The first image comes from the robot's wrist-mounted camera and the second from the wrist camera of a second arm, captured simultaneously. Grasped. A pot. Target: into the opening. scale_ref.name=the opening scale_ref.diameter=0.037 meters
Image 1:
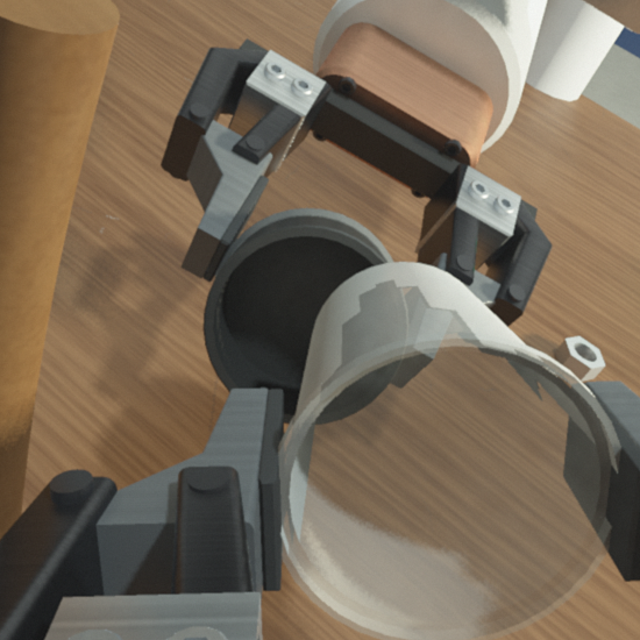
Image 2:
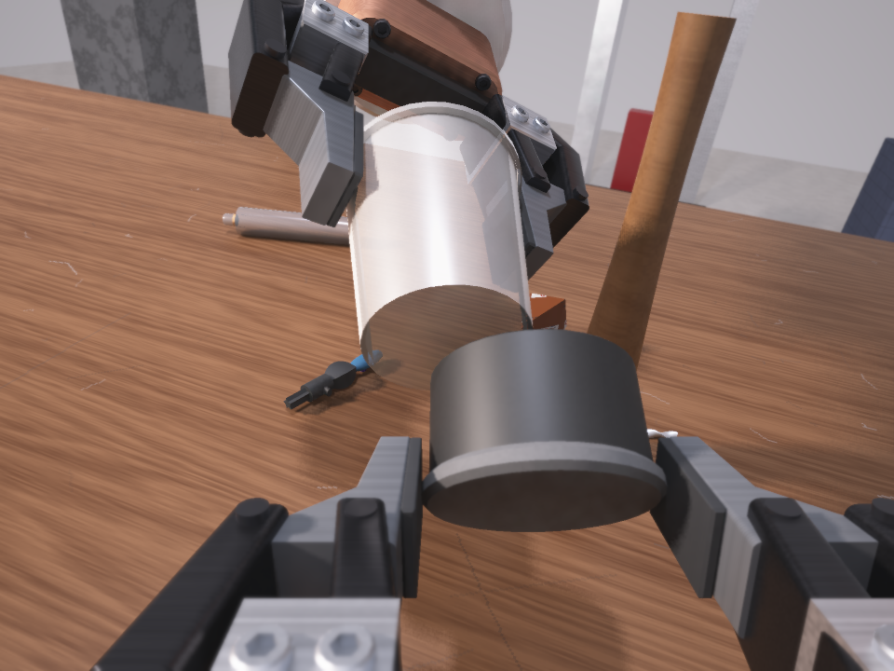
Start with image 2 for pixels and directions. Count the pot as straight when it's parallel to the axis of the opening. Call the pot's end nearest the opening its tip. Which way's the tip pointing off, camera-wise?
Toward the camera.
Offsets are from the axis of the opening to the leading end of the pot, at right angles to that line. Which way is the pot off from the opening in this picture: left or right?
left
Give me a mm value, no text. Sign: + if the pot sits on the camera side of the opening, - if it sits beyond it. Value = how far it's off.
8.2
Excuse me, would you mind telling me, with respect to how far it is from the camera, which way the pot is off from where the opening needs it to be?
Too near the camera
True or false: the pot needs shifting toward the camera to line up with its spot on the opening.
False
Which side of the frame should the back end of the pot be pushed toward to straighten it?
Right
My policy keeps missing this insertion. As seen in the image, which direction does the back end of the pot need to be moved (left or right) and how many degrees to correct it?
Right, 5 degrees
